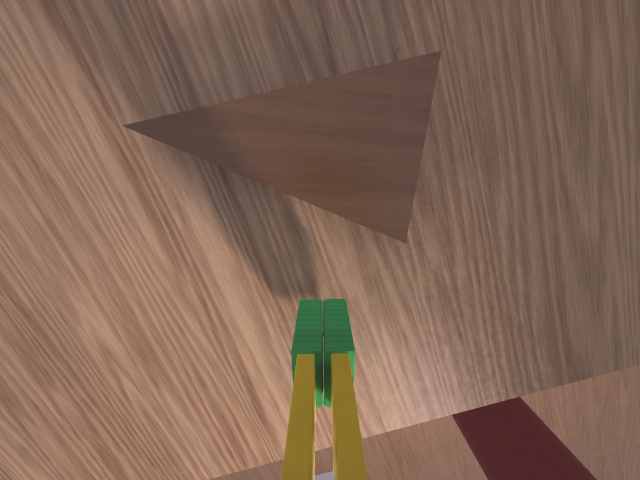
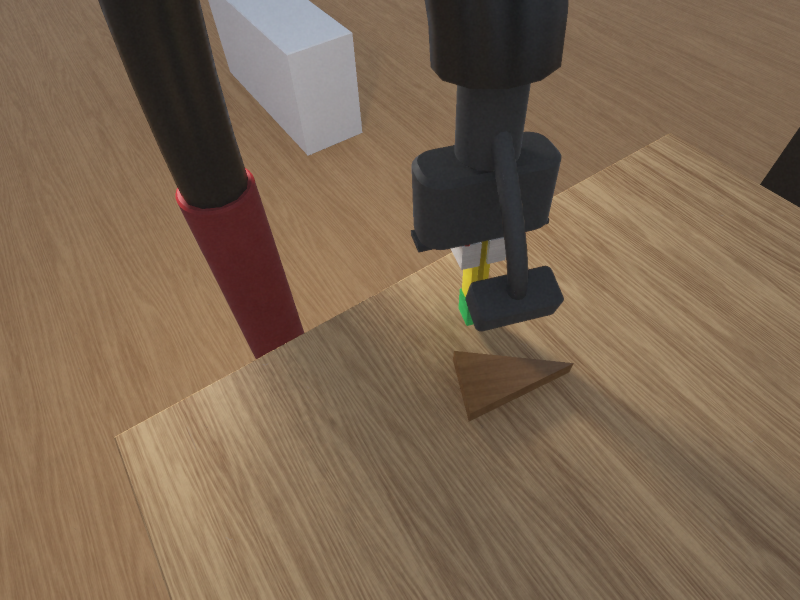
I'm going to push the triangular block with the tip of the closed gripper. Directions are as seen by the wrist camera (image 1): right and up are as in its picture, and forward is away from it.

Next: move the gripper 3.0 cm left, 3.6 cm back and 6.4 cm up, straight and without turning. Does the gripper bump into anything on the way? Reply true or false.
false

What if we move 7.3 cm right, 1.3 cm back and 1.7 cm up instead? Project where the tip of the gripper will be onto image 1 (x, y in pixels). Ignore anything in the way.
(526, 288)
